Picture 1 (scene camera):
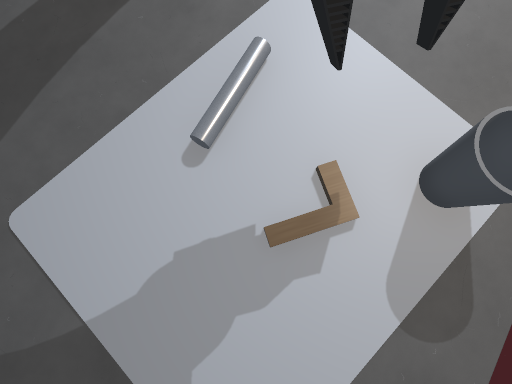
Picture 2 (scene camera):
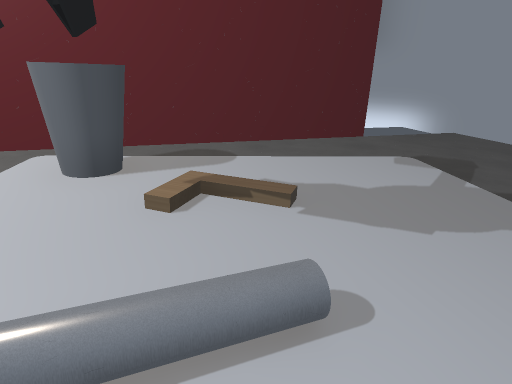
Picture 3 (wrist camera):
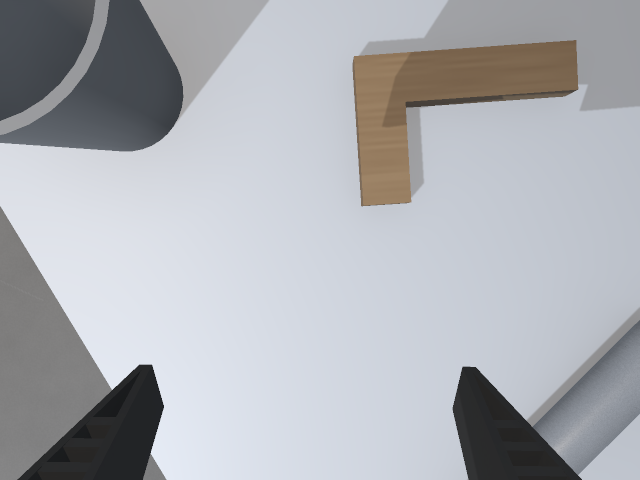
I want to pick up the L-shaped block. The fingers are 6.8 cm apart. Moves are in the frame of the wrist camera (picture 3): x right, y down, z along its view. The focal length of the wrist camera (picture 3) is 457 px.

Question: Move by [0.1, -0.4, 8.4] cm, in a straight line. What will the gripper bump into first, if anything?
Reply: Nothing

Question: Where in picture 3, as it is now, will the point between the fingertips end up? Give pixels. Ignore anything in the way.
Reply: [314, 312]

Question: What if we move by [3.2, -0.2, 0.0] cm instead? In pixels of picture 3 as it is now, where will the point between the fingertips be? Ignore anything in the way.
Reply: [447, 378]

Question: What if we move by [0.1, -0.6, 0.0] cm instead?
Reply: [312, 362]

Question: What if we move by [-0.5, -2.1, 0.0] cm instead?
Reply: [283, 294]

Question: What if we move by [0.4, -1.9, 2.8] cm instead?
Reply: [325, 289]
